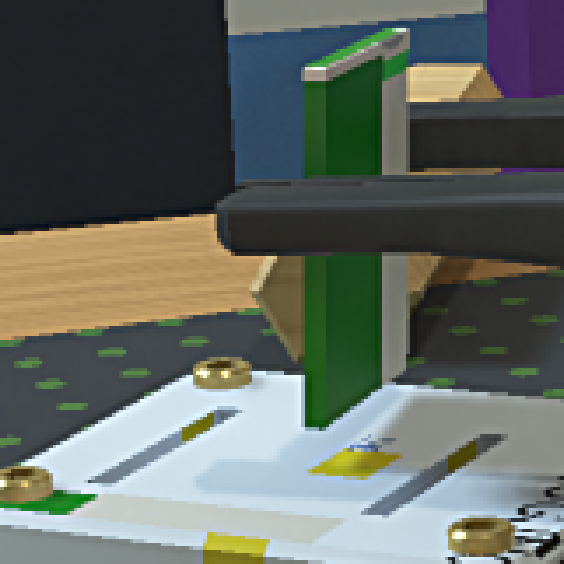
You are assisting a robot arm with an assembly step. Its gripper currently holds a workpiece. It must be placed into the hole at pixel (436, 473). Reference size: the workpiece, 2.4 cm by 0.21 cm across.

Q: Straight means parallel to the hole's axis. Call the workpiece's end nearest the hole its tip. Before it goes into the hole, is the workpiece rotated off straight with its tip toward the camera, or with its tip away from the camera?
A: It's rotated with its tip toward the camera.
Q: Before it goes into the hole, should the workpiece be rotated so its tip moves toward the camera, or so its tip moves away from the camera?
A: It should be rotated so its tip moves away from the camera.
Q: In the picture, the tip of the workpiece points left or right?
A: left
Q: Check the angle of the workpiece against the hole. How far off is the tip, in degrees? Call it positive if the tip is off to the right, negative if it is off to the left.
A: -3°
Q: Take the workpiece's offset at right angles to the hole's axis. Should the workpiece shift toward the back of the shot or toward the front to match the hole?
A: Toward the front
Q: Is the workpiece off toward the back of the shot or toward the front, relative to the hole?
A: Toward the back
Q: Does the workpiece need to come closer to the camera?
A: Yes.
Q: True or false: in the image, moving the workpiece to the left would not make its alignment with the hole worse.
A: False
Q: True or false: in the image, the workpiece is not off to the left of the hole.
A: False
